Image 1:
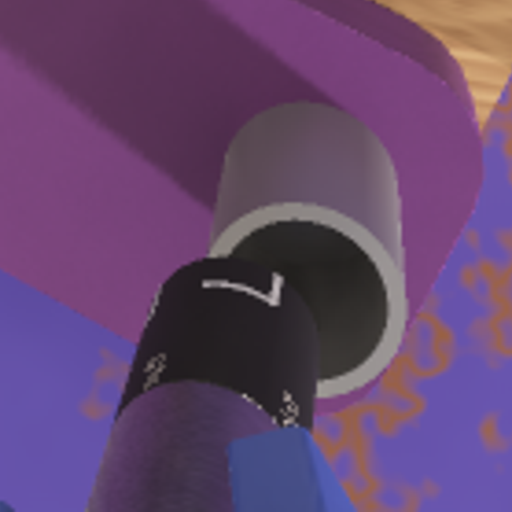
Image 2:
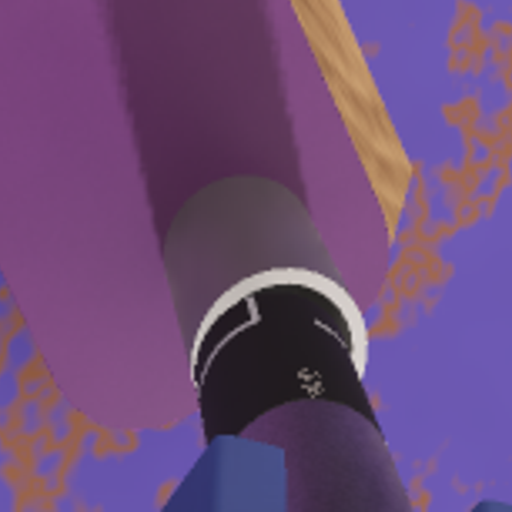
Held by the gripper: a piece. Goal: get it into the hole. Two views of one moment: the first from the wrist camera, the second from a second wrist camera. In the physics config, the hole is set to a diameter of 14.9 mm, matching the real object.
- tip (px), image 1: (233, 336)
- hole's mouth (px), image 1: (302, 300)
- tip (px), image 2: (270, 365)
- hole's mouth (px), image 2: (280, 355)
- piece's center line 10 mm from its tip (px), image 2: (289, 430)
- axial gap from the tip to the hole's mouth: 9.5 mm
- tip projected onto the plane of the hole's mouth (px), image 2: (251, 312)
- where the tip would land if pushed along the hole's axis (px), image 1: (241, 277)
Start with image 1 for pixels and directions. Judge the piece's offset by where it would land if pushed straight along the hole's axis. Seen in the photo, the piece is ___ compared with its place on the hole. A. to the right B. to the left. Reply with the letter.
B
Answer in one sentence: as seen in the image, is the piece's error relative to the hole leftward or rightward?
Its error is leftward.
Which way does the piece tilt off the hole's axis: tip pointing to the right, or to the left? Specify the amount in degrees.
2° right
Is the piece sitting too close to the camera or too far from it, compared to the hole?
Too close
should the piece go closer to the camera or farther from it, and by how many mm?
farther from the camera, 1.1 mm
